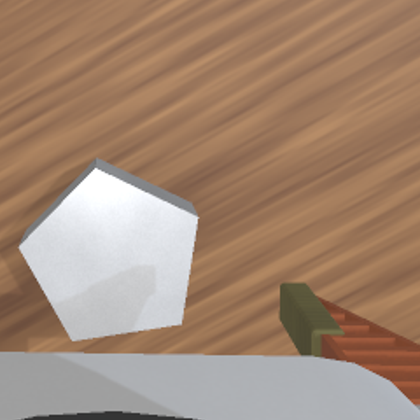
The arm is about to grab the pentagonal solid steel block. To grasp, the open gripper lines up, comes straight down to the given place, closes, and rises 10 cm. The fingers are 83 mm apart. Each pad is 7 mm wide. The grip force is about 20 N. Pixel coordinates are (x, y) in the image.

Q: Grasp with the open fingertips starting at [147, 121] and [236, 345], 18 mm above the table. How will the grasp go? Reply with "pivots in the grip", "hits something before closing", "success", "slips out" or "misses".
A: misses
